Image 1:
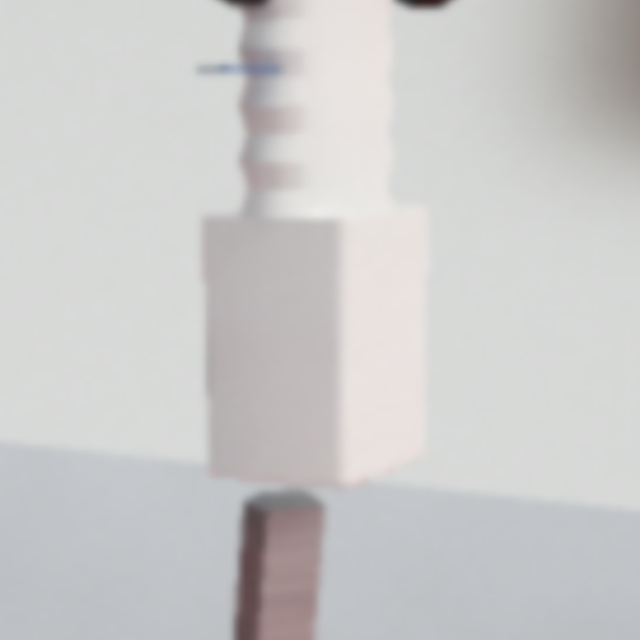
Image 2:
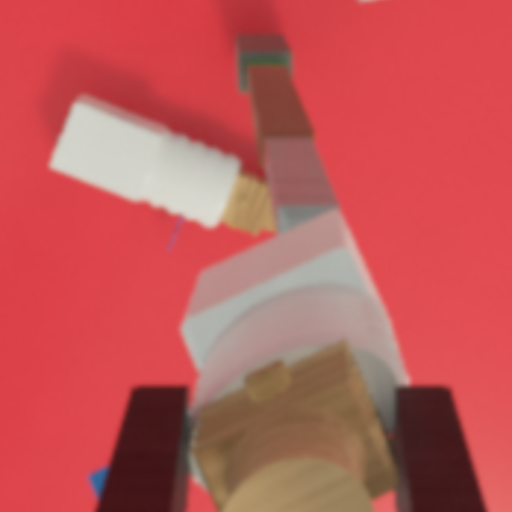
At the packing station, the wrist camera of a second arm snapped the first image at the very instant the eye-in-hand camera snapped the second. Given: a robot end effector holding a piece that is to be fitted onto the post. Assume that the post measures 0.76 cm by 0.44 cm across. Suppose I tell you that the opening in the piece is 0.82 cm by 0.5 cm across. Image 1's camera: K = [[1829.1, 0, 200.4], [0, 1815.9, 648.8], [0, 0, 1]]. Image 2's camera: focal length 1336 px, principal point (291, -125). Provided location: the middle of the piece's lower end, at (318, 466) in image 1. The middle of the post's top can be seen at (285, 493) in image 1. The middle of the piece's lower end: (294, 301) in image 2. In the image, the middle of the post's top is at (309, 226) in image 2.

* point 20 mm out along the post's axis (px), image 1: (300, 300)
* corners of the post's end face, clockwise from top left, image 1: (258, 492), (299, 488), (312, 493), (271, 497)
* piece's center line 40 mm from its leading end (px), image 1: (316, 44)
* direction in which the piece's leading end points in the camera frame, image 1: [0.02, 0.96, 0.29]
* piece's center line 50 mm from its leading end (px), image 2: (295, 437)
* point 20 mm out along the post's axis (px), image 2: (322, 270)
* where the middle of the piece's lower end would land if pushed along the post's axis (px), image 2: (291, 290)
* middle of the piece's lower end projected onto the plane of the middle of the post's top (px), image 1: (314, 511)
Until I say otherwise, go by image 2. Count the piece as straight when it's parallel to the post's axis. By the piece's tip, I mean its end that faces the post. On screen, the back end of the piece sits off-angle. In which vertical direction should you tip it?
Down
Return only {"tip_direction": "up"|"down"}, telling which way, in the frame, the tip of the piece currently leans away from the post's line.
{"tip_direction": "down"}
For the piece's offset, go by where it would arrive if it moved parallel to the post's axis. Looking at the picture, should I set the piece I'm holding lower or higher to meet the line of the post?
higher
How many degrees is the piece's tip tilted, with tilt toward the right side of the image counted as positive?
3°
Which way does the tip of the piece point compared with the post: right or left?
Right
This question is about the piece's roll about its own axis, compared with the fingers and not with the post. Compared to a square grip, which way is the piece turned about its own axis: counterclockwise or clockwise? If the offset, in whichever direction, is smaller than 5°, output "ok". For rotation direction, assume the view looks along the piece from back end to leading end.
counterclockwise
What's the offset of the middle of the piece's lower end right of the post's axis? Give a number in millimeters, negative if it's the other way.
-2.2
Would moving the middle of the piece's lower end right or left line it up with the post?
right
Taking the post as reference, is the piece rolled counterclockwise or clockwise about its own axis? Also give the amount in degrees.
counterclockwise, 25°
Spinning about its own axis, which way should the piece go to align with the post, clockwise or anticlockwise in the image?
It should go clockwise.
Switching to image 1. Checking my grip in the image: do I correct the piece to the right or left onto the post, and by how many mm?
Left, 3.1 mm
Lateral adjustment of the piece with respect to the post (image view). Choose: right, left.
Left
